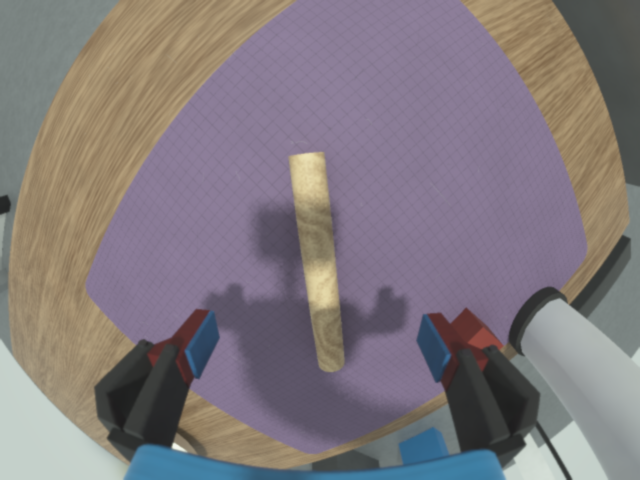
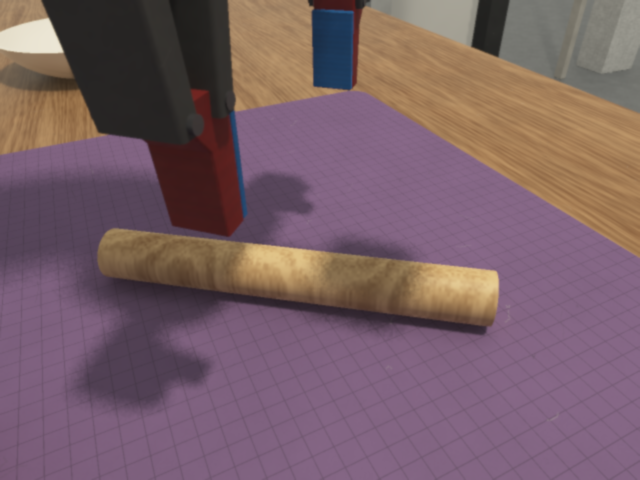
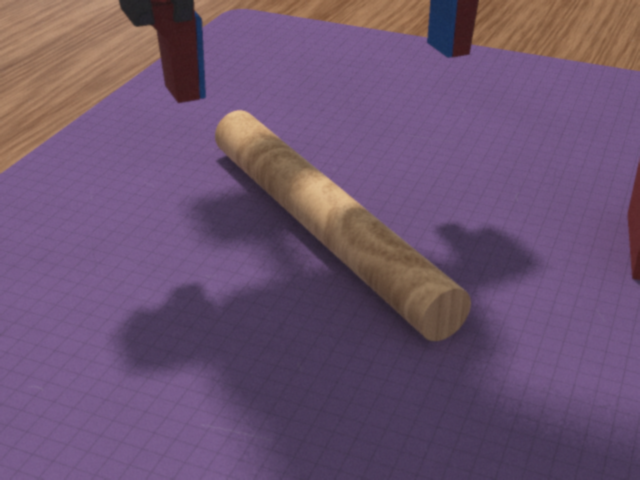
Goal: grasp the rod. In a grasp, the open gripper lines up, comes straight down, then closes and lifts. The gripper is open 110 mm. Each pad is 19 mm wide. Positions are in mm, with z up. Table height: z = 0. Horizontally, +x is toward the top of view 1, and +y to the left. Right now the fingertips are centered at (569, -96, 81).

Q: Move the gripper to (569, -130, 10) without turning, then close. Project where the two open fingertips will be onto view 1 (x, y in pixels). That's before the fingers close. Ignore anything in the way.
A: (292, 272) and (429, 272)

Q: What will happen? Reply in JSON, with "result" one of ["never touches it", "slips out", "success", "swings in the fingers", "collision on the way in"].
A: {"result": "success"}

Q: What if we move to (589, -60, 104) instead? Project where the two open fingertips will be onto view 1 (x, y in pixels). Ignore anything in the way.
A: (132, 309) and (365, 327)

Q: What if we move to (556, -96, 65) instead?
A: (229, 326) and (407, 329)

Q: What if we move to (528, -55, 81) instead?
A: (176, 366) and (342, 382)

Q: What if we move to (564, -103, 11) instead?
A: (258, 277) and (398, 278)

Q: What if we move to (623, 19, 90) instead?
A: (54, 236) and (183, 238)

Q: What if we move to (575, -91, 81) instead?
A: (207, 314) and (412, 318)

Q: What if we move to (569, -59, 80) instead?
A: (162, 317) and (351, 330)

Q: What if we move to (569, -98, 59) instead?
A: (232, 304) and (411, 306)
